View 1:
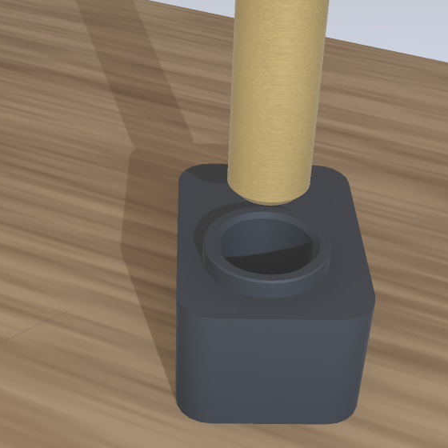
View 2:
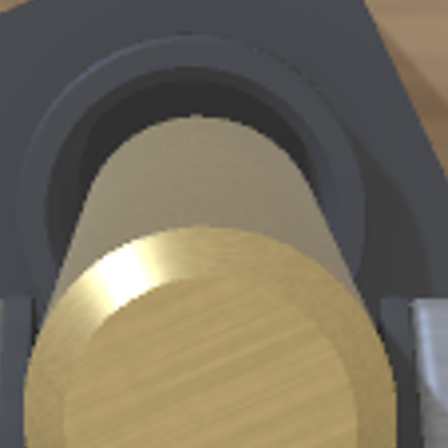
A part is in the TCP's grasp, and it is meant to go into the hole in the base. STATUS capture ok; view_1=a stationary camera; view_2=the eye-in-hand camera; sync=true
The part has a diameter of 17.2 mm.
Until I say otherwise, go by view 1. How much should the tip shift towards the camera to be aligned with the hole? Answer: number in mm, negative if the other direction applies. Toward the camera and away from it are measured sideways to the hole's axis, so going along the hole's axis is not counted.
0.2
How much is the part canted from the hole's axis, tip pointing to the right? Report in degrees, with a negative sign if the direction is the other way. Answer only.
0.1
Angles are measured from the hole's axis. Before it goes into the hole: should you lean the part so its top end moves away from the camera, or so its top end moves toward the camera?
toward
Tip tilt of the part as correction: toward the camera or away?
As correction, the tip should be tilted 1.6° away from the camera.
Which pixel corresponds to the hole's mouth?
(267, 241)
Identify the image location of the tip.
(267, 188)
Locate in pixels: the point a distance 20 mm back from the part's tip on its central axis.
(274, 101)
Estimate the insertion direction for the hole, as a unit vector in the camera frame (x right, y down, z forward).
[-0.03, 0.78, 0.63]
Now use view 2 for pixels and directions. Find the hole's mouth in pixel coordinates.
(191, 213)
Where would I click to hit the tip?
(200, 232)
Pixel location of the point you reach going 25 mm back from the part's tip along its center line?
(203, 288)
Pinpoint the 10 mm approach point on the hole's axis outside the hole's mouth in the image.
(190, 227)
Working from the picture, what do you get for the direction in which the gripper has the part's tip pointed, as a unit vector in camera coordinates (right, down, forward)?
[0.07, 0.09, 0.99]
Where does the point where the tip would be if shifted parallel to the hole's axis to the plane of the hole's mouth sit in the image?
(201, 213)
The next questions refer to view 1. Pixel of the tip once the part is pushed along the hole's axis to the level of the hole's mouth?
(263, 241)
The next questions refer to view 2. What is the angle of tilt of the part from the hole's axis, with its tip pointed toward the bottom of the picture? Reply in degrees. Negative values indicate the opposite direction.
-1.5
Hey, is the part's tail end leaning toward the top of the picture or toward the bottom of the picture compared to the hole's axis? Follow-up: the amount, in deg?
1.5 deg down
